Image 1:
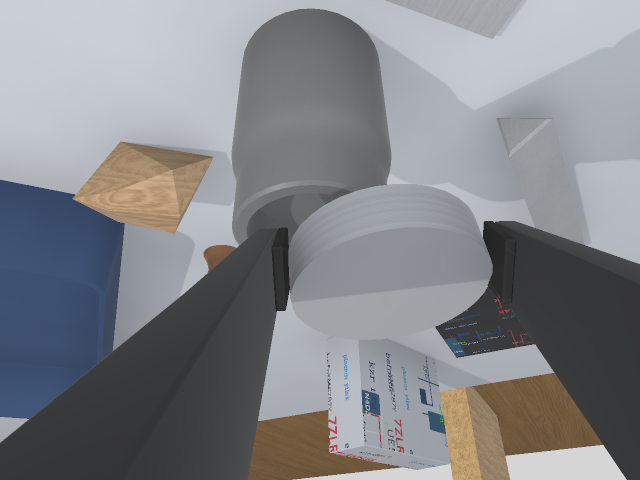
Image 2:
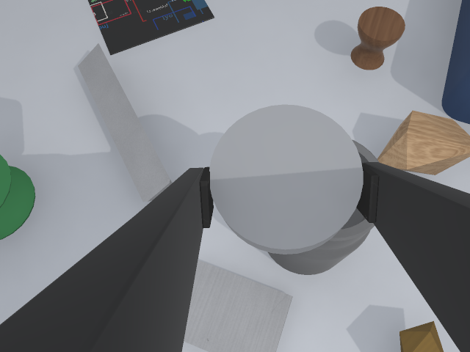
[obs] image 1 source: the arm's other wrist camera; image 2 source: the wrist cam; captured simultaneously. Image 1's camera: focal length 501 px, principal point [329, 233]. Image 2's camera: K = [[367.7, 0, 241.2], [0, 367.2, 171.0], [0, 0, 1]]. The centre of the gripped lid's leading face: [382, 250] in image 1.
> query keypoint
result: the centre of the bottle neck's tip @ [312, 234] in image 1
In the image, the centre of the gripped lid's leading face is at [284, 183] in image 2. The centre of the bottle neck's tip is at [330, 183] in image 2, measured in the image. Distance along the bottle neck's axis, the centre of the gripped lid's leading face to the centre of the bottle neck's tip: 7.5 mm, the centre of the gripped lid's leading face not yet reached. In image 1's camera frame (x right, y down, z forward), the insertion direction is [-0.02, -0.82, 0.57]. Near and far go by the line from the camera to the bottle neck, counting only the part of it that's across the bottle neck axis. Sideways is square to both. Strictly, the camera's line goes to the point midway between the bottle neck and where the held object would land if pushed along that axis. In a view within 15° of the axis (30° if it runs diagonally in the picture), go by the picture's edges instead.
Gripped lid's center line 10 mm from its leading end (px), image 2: [284, 175]
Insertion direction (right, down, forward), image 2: [0.02, 0.40, 0.92]
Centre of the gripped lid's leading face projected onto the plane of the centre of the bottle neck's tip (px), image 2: [282, 191]
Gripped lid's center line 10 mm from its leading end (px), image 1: [389, 281]
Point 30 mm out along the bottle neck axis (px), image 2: [350, 147]
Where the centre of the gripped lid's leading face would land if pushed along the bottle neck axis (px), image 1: [380, 227]
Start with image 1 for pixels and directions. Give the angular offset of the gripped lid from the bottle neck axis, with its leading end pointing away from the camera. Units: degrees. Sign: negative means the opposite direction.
4.0
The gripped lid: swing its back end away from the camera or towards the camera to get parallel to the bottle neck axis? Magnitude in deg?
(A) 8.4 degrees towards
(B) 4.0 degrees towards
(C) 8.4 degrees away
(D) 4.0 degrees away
D
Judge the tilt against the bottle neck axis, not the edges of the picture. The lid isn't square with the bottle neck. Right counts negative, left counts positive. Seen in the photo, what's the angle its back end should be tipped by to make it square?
4.8°
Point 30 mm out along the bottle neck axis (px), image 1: [312, 336]
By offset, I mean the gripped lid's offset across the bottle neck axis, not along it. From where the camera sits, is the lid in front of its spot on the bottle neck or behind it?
in front
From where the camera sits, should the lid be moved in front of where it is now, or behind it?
behind
